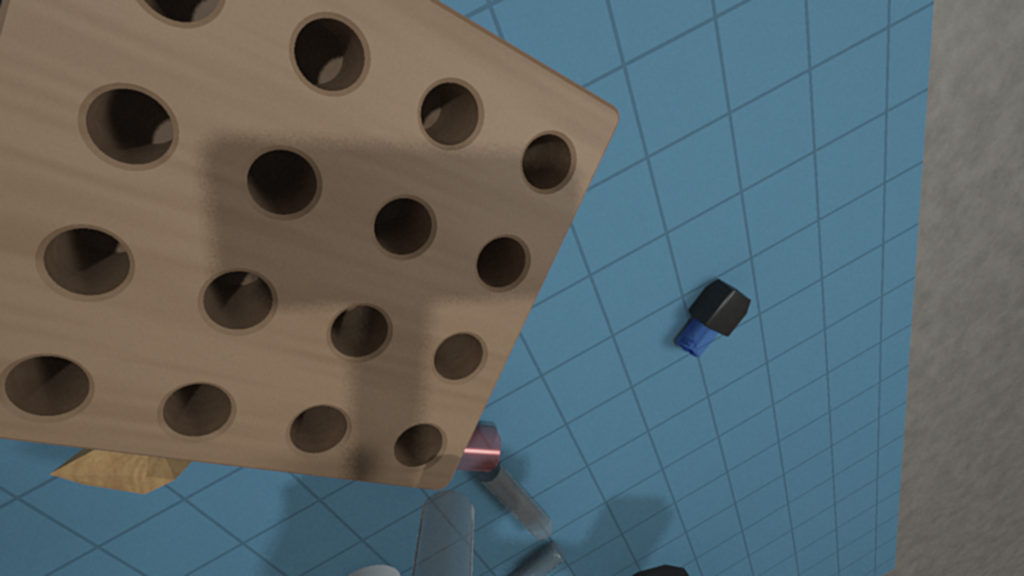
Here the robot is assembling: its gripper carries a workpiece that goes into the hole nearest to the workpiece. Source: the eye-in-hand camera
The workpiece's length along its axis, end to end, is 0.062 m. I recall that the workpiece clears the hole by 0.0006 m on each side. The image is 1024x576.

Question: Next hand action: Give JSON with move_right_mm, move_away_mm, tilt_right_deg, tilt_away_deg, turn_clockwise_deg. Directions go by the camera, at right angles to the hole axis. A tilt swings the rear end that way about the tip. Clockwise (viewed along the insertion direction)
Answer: {"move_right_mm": 0.0, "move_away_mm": -1.1, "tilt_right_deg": 20, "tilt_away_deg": 8, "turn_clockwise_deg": 0}

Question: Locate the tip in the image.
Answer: [448, 509]

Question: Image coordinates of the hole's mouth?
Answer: [419, 447]

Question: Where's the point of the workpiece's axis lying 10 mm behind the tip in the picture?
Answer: [445, 543]

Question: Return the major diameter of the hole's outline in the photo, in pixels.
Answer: 52

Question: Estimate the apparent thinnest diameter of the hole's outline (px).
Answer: 39

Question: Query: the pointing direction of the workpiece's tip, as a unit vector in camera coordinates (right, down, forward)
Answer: [-0.03, -0.36, 0.93]

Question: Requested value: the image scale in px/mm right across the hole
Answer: 4.1

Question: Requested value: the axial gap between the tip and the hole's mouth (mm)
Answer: 22.3

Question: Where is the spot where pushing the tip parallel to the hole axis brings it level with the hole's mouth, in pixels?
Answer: [421, 451]
